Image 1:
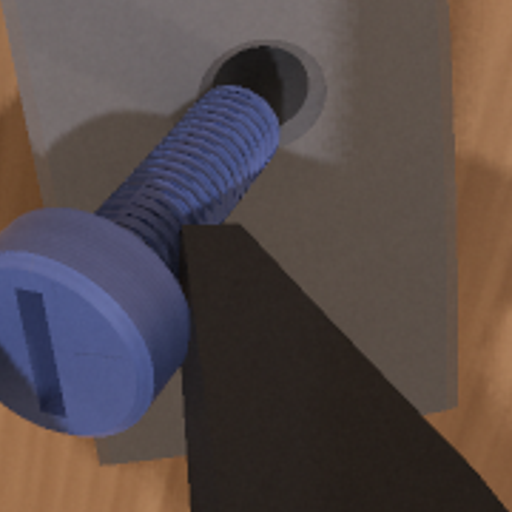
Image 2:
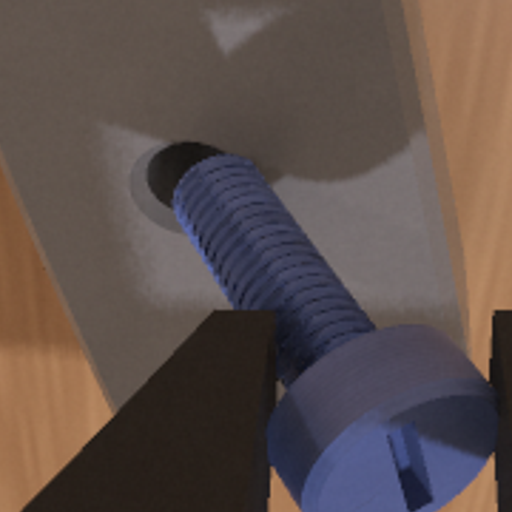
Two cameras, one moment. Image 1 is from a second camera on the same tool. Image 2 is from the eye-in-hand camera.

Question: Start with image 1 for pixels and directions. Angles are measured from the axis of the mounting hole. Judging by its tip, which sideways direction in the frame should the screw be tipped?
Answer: Left
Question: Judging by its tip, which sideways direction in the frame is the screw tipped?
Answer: Right
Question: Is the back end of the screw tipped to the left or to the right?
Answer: left
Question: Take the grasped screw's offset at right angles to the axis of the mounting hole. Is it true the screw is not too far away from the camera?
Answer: No
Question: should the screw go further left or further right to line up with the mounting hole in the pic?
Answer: further right
